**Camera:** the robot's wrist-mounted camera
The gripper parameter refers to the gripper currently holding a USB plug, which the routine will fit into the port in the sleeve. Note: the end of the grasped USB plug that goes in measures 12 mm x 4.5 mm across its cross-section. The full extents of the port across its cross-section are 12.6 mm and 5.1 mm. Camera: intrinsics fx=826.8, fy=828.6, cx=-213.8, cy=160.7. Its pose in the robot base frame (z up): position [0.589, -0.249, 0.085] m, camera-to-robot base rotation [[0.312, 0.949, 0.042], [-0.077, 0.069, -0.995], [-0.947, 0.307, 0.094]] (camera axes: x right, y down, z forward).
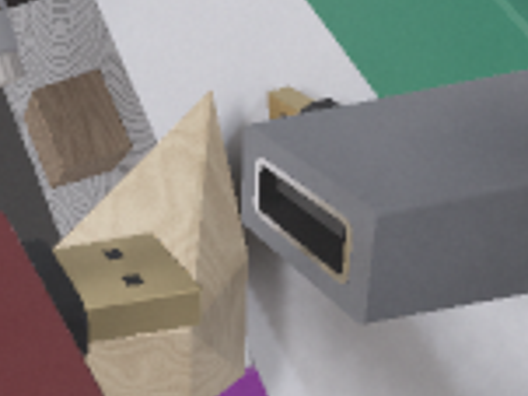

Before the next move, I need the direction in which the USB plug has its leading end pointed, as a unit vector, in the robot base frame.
[0.14, -0.03, -0.99]
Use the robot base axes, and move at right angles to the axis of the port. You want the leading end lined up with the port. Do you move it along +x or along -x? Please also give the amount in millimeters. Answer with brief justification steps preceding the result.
Move down in the image ≈ -3.4 mm, along [0.96, 0.25, 0.10]
Move farther from the camera ≈ -14.6 mm, along [0.24, -0.97, 0.07]
x: -3.4 × 0.96 + -14.6 × 0.24 = -6.8 mm
So: 6.8 mm -x
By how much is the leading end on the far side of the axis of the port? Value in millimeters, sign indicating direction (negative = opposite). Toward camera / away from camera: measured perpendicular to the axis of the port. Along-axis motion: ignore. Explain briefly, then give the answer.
Leading end at [177, 275], port at [298, 216]
Gap along the axis ≈ 6.3 mm
Pushed straight in, it lands at [236, 264]
Its miss has a component of 73.7 px farther from the camera
Scale that way ≈ 5.03 px/mm
Offset = 73.7 / 5.03 = 14.7 mm
So: 14.7
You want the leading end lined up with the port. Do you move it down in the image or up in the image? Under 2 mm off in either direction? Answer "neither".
up
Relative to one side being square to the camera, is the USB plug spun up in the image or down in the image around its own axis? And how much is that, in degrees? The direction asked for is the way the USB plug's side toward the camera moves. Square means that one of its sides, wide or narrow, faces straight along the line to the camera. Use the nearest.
36° down
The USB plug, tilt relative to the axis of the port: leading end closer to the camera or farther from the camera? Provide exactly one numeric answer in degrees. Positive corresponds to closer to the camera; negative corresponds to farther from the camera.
1
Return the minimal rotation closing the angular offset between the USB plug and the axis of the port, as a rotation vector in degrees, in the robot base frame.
[-1, 1, 0]
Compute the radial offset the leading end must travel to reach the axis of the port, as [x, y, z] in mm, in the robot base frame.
[-6.8, 13.3, -1.4]
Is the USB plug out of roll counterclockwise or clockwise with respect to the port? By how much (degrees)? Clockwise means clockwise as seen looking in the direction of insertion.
1° counterclockwise
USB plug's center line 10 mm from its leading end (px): [83, 291]
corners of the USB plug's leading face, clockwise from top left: [153, 230], [204, 288], [203, 325], [153, 264]
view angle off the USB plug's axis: 70°
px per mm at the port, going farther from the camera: 6.0
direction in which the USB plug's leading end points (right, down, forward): [0.98, -0.18, -0.06]
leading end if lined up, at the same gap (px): [228, 230]
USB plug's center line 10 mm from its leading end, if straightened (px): [84, 293]
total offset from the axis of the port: 15.0 mm
